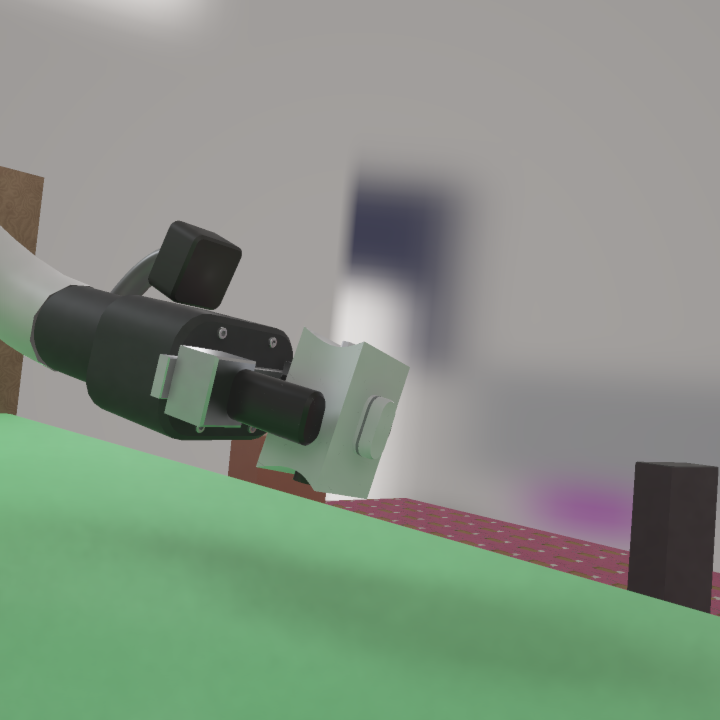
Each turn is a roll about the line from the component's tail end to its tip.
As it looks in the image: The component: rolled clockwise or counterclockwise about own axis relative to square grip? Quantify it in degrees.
clockwise, 9.0 degrees

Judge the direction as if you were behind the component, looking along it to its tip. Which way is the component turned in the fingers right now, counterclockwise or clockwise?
counterclockwise
